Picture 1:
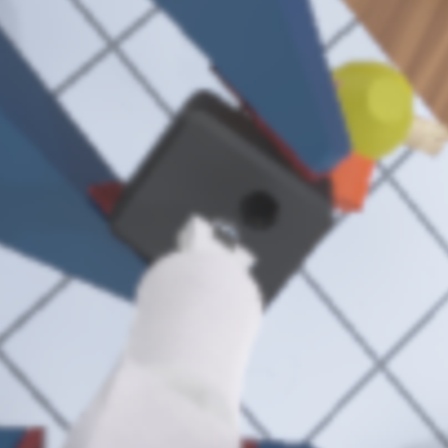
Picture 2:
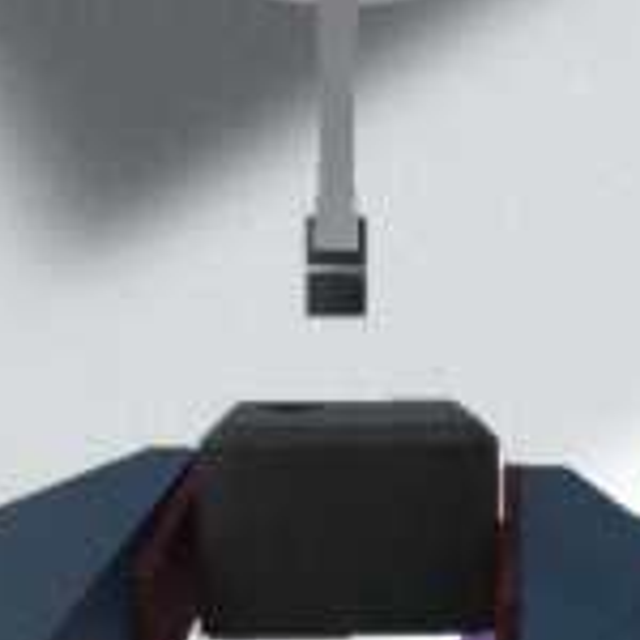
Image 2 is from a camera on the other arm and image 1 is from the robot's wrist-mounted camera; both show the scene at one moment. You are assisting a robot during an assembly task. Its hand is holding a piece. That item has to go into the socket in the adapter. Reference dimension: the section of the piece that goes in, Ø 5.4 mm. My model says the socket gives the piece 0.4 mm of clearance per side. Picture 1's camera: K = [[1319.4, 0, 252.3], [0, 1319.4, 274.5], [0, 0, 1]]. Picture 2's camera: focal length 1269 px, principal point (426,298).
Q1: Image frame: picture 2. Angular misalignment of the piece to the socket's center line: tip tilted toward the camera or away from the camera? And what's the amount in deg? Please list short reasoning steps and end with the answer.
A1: If it were straight, the piece would be seen about 90° from end-on
It's seen about 89° from end-on
Its rear end leans 90 - 89 = 1° toward the camera, so its tip points away from the camera
So: Away, 1°
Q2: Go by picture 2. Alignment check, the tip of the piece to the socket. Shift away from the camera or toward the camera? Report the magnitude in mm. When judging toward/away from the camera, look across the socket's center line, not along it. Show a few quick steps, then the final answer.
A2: Picture 2: tip at (335,317), socket at (293,408)
Picture 1: tip at (220,234), socket at (259,211)
Let g be the gap along the axis, d the offset away from picture 2's camera, and s the offset to the right in picture 2
s ≈ 3.7 mm
In picture 2 it looks 7.9 mm out along the axis: 1.0 g + 0.08 d = 7.9
In picture 1 it looks -4.9 mm across the axis (right is positive): 0.89 d - 0.46 s = -4.9
Solving: g = 8.2 mm, d = -3.6 mm
So: Away, 3.6 mm
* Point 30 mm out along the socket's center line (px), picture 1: (248,282)
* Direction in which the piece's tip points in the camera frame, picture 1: [0.07, -0.34, 0.94]
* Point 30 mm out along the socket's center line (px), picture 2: (292,73)
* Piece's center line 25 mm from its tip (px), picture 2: (337,29)
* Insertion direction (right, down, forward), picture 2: [0.00, 1.00, -0.01]
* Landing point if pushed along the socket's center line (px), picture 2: (335,410)
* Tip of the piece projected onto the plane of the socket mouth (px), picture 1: (224,217)
